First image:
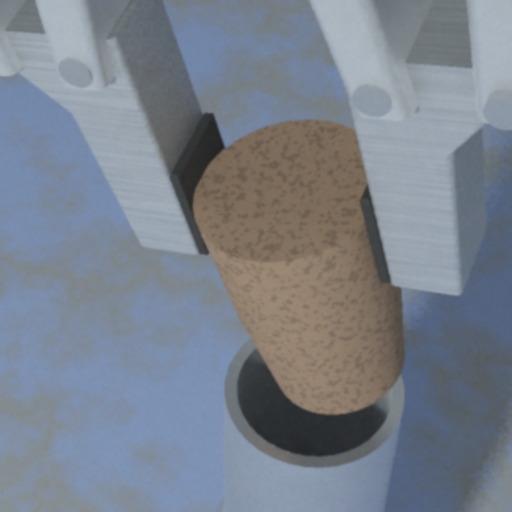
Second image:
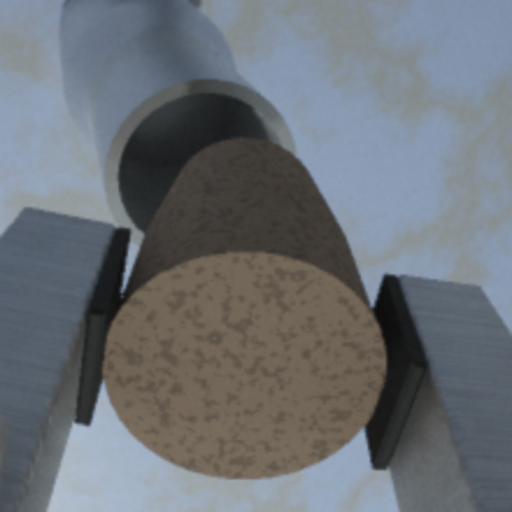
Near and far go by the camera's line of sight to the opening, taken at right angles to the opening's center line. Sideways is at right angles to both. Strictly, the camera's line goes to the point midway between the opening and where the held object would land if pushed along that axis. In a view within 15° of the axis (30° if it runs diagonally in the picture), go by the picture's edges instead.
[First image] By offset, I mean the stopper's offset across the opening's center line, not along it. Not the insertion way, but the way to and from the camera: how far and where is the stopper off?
1.3 mm too close to the camera
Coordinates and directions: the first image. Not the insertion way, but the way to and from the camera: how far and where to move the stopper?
1.3 mm farther from the camera
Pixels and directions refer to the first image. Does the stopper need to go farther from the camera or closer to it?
Farther from the camera, by 1.3 mm.
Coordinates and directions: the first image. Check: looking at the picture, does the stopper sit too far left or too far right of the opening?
Too far right
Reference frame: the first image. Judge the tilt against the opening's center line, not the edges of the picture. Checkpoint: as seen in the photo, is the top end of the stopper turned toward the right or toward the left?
left
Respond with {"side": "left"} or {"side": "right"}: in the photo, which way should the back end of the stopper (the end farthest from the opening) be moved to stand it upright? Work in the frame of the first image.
{"side": "right"}
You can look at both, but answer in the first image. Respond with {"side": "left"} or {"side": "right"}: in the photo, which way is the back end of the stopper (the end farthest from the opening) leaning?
{"side": "left"}
